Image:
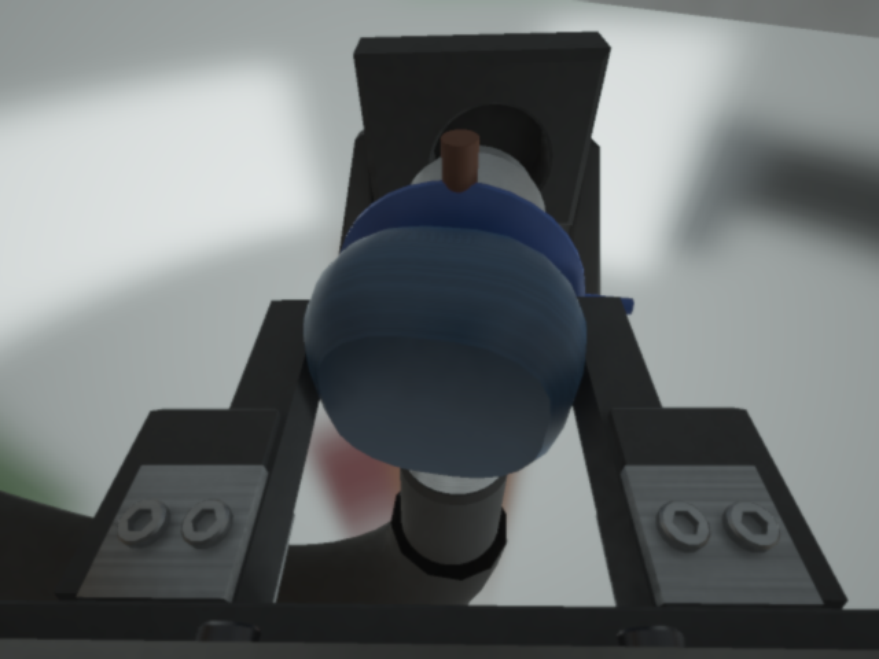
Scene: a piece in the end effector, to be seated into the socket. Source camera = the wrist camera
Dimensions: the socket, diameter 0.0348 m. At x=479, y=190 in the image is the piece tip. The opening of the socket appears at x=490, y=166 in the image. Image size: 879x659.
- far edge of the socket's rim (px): x=495, y=216
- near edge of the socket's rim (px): x=484, y=106
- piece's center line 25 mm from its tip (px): x=468, y=242
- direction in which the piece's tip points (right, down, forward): [0.17, -0.72, 0.68]
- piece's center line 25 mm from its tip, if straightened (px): x=484, y=243
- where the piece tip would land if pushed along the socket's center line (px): x=476, y=166
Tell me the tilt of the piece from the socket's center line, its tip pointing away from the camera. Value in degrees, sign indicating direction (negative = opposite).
2
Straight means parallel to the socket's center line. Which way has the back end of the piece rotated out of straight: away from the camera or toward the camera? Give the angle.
Toward the camera, 2°
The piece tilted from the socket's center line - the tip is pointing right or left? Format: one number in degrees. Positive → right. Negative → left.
9
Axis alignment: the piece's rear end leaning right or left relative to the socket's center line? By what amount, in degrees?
9 degrees left
